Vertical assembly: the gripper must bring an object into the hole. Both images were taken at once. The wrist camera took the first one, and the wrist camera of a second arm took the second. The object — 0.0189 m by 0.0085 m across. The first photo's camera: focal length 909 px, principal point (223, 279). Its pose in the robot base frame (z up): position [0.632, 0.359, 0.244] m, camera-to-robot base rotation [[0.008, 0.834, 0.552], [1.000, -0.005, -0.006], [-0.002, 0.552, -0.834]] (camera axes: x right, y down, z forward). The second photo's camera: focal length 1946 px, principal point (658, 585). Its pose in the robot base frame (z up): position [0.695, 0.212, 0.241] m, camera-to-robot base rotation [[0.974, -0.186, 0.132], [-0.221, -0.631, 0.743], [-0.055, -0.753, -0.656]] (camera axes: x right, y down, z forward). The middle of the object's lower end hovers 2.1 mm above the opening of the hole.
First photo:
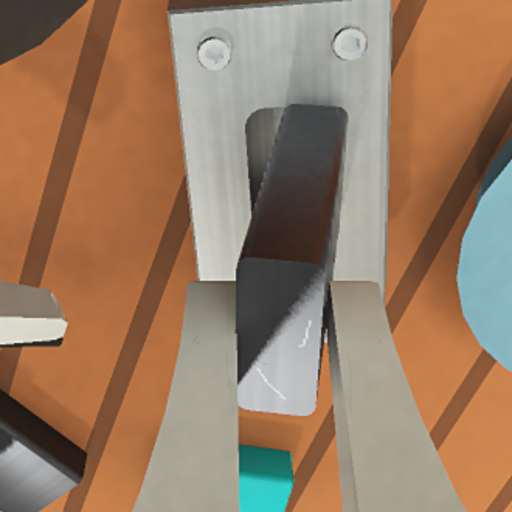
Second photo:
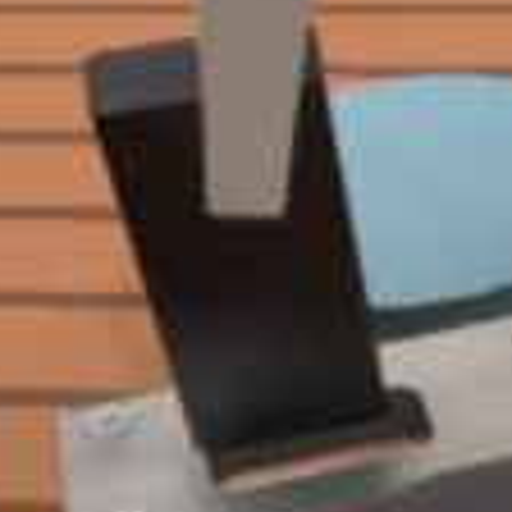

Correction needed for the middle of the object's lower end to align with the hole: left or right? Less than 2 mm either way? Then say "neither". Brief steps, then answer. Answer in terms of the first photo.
Tip at (312, 171), hole at (289, 179)
Gap along the axis ≈ 2.1 mm
Pushed straight in, it lands at (311, 164)
Its miss has a component of 23.9 px right
Scale that way ≈ 7.27 px/mm
Offset = 23.9 / 7.27 = 3.3 mm
Final answer: Left
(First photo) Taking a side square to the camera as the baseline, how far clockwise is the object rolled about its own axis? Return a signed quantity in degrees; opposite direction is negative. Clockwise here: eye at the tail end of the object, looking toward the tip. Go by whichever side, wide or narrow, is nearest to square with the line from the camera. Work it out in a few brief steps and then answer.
Across its tip, its midline runs from (280, 168) to (343, 173)
Square to the camera, that would run from (281, 165) to (343, 177)
So it's rolled about 7° counterclockwise
Final answer: -7
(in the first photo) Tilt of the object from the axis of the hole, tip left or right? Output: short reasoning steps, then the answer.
Tip at (312, 171)
30 mm back along its center line: (287, 291)
If it were straight, that would be at (334, 296)
The difference has a component of 45.4 px left
At about 9.28 px/mm, that's 45.4 / 9.28 = 4.9 mm
Its tail end leans asin(4.9 / 30) = 9° that way, so its tip points right
Final answer: Right
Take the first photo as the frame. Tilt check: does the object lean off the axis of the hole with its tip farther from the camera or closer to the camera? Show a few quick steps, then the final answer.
Tip at (312, 171)
30 mm back along its center line: (287, 291)
If it were straight, that would be at (334, 296)
The difference has a component of 9.8 px closer to the camera
At about 7.6 px/mm, that's 9.8 / 7.6 = 1.3 mm
Its tail end leans asin(1.3 / 30) = 2° that way, so its tip points farther from the camera
Final answer: Farther
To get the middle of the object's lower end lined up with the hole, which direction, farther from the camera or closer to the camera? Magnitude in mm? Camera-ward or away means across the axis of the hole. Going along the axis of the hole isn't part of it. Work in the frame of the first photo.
Farther, 1.7 mm
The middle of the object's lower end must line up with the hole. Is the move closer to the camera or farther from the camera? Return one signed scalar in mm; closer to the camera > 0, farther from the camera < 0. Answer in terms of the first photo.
-1.7
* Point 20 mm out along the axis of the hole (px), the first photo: (298, 255)
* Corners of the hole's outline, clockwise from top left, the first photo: (243, 109), (328, 103), (330, 242), (253, 247)
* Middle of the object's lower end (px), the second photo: (288, 405)
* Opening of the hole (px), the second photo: (318, 436)
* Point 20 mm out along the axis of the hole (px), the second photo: (280, 257)
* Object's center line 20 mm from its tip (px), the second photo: (248, 246)
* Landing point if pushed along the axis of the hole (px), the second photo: (292, 423)
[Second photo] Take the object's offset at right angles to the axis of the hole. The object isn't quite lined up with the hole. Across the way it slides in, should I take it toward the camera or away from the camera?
toward
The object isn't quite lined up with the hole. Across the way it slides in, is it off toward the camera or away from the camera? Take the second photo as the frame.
away
